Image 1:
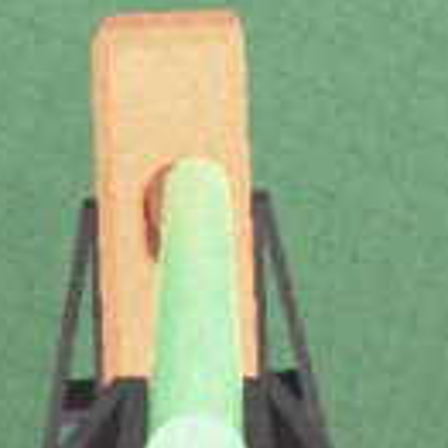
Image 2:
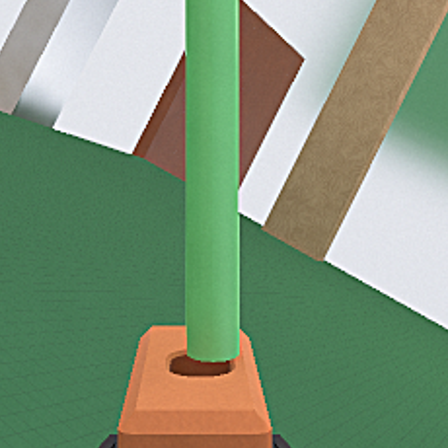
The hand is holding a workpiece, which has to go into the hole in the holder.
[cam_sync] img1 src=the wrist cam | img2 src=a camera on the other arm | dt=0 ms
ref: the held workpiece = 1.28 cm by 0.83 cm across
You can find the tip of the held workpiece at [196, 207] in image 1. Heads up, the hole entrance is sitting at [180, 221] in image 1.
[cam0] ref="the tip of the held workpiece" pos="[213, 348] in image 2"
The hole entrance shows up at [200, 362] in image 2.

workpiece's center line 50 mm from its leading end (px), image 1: [195, 372]
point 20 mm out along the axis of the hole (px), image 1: [179, 267]
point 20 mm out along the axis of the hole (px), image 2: [200, 233]
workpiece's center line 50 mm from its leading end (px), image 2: [212, 33]
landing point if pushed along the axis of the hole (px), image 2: [213, 358]
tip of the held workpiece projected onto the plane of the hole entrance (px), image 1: [196, 204]
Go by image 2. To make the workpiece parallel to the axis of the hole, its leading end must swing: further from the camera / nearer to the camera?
nearer
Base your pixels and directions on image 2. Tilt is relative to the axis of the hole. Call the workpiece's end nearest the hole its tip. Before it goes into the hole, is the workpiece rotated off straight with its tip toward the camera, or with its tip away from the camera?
It's rotated with its tip away from the camera.
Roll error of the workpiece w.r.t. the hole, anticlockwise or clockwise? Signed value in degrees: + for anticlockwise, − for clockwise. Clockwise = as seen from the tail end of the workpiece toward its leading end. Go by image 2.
-3
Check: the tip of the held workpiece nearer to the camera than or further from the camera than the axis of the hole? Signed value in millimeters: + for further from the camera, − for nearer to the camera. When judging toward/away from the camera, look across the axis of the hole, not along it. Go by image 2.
2.1
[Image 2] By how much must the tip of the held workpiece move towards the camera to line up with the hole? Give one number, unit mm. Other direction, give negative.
2.1
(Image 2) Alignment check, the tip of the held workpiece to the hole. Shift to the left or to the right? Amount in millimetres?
left, 2.1 mm
